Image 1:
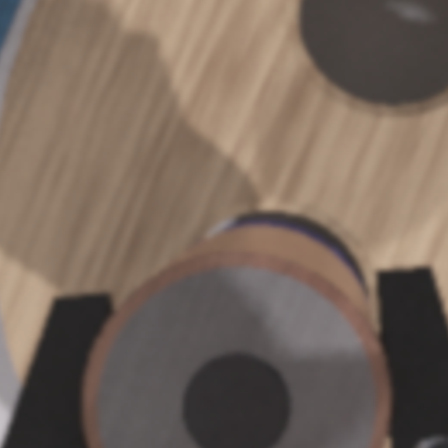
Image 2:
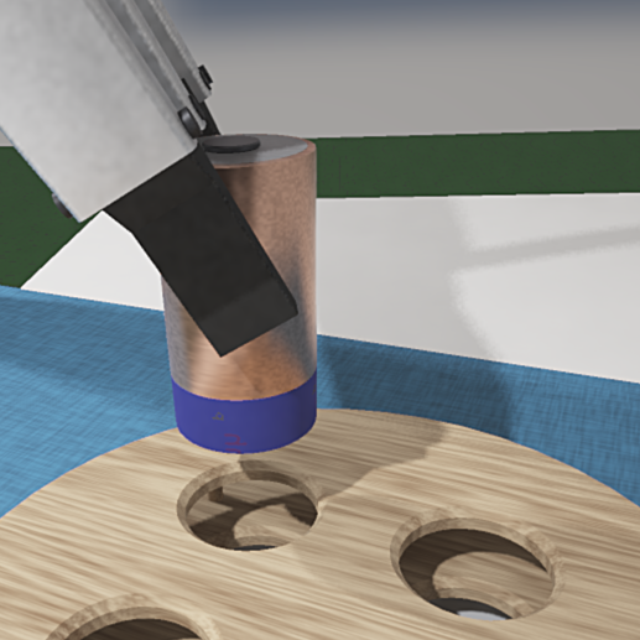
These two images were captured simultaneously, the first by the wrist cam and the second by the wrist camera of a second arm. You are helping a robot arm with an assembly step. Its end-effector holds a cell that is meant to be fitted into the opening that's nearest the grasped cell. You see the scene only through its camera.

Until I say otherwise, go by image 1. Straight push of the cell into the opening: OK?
Yes. It's lined up and straight, so guide it straight in.
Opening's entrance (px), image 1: (270,310)
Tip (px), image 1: (261,330)
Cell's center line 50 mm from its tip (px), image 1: (242,388)
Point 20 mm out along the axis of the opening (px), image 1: (264,326)
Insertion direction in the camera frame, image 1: [-0.04, 0.00, 1.00]
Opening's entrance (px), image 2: (251,501)
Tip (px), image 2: (246,416)
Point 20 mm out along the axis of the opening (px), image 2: (247,433)
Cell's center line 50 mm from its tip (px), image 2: (234,203)
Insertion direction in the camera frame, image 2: [0.04, 0.88, 0.47]
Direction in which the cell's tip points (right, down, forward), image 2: [0.04, 0.88, 0.48]
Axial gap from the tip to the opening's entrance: 24.5 mm
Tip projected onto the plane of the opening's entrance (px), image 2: (251,500)
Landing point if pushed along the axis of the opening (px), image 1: (268,311)

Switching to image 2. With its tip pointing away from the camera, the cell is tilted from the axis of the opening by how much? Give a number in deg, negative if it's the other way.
0
